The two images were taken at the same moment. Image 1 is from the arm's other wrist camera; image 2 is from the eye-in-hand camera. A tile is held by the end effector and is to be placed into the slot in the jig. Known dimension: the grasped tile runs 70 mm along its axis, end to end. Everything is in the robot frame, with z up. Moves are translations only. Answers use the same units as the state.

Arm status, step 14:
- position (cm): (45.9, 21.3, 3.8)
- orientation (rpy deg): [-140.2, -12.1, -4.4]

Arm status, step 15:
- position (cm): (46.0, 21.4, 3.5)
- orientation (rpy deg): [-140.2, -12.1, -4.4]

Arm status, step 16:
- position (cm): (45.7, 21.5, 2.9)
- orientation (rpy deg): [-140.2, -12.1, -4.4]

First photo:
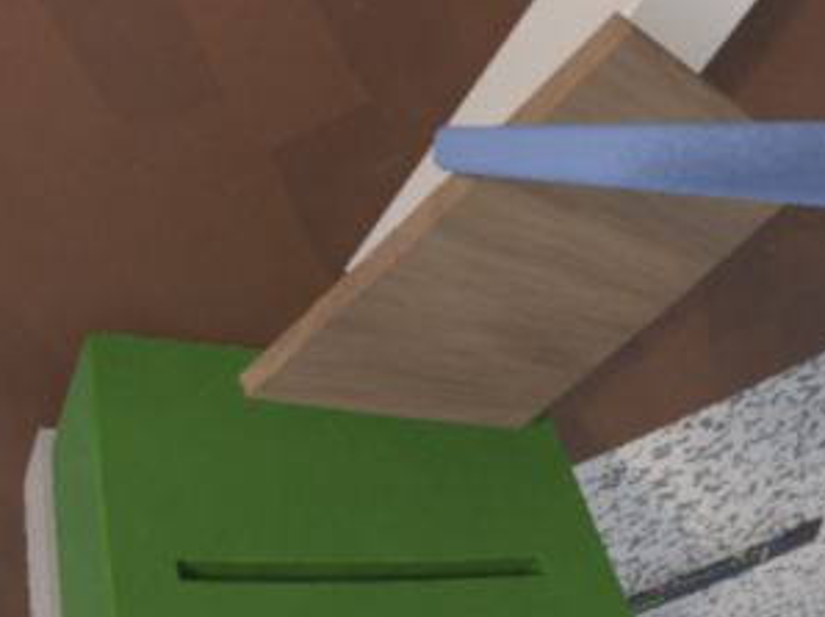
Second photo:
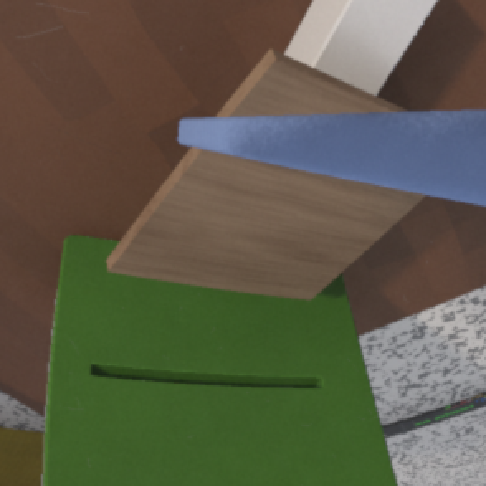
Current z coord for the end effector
2.9 cm

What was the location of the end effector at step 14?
(45.9, 21.3, 3.8)
